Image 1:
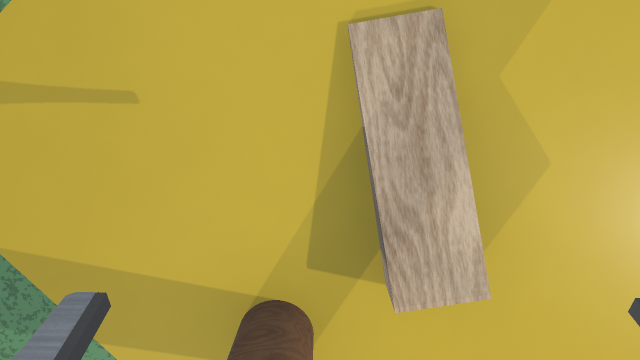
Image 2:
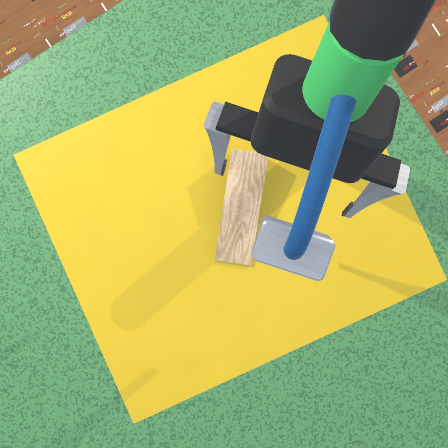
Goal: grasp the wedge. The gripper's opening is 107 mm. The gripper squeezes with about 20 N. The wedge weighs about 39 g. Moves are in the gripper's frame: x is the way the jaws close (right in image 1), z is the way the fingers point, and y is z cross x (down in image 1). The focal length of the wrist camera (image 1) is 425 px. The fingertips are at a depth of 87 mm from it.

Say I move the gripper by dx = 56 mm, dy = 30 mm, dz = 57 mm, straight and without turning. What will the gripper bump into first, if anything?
Nothing
